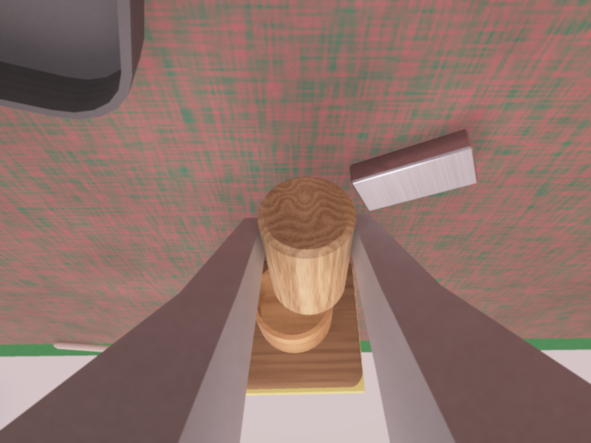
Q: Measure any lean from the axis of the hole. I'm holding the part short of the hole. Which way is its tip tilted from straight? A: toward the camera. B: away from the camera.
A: A

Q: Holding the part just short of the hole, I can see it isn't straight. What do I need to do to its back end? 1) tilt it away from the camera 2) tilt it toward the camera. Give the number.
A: 2

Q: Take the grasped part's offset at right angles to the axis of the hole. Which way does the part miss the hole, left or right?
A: right
